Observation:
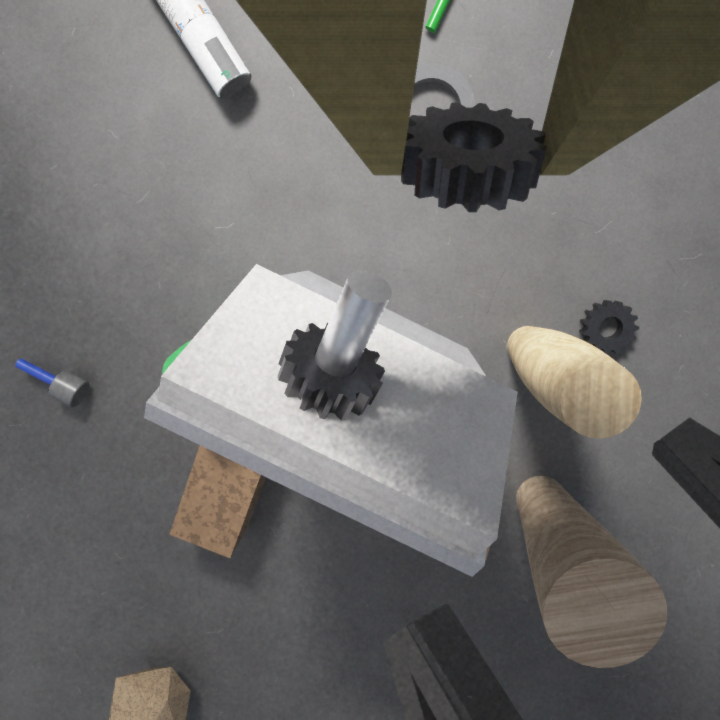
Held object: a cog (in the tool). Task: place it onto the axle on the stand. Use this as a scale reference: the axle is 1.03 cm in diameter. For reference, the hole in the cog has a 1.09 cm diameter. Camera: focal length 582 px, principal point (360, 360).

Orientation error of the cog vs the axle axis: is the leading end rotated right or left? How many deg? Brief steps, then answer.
Leading end at (467, 173)
10 mm back along its center line: (475, 121)
If it were straight, that would be at (493, 123)
The difference has a component of 17.2 px left
At about 5.71 px/mm, that's 17.2 / 5.71 = 3.0 mm
Its tail end leans asin(3.0 / 10) = 17° that way, so its leading end points right
=> 17 degrees right
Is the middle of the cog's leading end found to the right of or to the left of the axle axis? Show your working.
Leading end at (467, 173), axle at (369, 285)
Gap along the axis ≈ 30.0 mm
Pushed straight on, it lands at (406, 290)
Its miss has a component of 34.8 px right
Scale that way ≈ 4.56 px/mm
Offset = 34.8 / 4.56 = 7.6 mm
=> right
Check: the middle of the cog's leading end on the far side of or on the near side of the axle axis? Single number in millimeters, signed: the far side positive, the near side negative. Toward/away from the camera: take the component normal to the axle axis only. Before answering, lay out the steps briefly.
Leading end at (467, 173), axle at (369, 285)
Gap along the axis ≈ 30.0 mm
Pushed straight on, it lands at (406, 290)
Its miss has a component of 11.7 px to the far side
Scale that way ≈ 2.66 px/mm
Offset = 11.7 / 2.66 = 4.4 mm
=> 4.4
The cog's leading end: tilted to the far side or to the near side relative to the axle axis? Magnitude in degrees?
8 degrees to the far side
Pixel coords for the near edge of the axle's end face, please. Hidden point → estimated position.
(362, 298)
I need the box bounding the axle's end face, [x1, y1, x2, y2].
[347, 270, 391, 302]
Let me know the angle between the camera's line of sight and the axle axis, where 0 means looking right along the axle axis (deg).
54
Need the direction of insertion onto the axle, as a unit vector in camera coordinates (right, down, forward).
[-0.33, 0.66, 0.68]
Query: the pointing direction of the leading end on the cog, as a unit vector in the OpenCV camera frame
[0.00, 0.67, 0.74]
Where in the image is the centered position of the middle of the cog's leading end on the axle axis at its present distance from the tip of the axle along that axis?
(426, 163)
